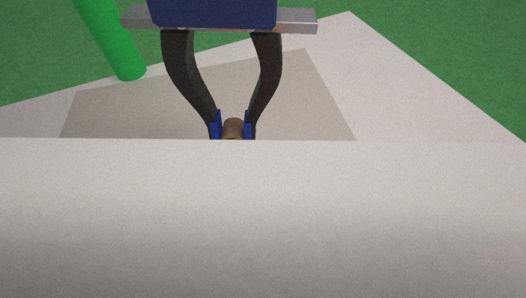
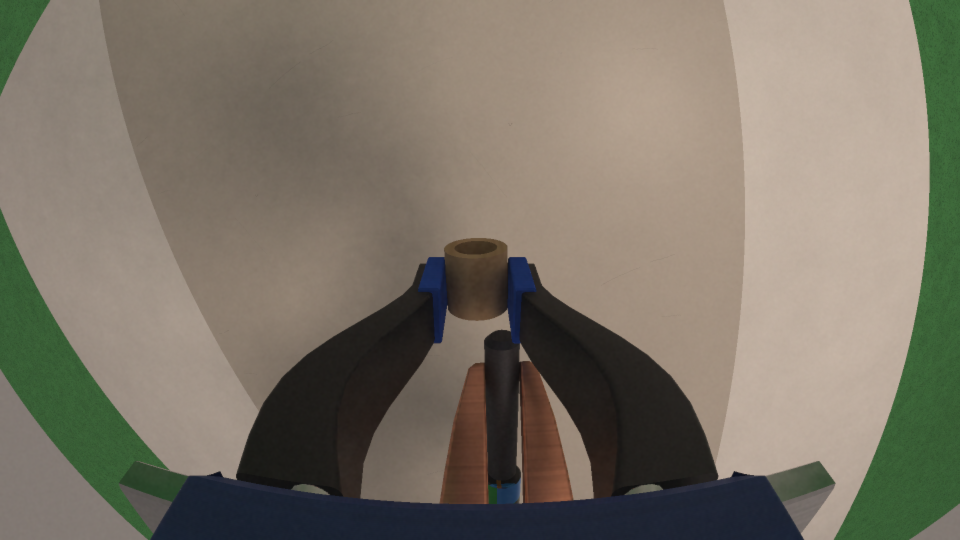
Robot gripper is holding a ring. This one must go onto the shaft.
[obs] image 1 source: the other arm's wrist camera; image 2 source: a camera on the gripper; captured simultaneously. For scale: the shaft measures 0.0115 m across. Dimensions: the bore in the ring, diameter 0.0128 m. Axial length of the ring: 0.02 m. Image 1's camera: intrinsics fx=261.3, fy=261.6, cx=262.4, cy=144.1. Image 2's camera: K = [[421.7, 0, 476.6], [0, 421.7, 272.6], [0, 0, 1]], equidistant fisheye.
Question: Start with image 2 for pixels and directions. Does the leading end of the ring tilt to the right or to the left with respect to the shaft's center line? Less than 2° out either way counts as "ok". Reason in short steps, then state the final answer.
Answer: Leading end at (477, 306)
10 mm back along its center line: (476, 277)
If it were straight, that would be at (476, 277)
The difference has a component of 0.1 px to the right
At about 3.27 px/mm, that's 0.1 / 3.27 = 0.0 mm
Its back end leans asin(0.0 / 10) = 0° that way
=> ok
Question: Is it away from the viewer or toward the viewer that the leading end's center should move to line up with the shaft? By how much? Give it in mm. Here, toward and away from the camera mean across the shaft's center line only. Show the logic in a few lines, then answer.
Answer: Image 2: leading end at (477, 306), shaft at (501, 335)
Image 1: leading end at (232, 143), shaft at (241, 148)
Let g be the gap along the axis, d the offset away from image 2's camera, and s the offset to the right in image 2
s ≈ -7.4 mm
In image 2 it looks 9.1 mm out along the axis: 0.86 g + 0.51 d + 0.02 s = 9.1
In image 1 it looks 3.8 mm out along the axis: 0.76 g - 0.65 d + 0.07 s = 3.8
Solving: g = 8.7 mm, d = 3.5 mm
=> 3.5 mm toward
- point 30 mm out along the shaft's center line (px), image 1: (243, 121)
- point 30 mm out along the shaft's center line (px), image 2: (500, 245)
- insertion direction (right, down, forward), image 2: [0.03, 0.93, 0.38]
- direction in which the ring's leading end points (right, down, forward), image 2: [0.03, 0.93, 0.38]
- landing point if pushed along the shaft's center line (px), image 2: (478, 330)
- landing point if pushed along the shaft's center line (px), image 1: (231, 151)
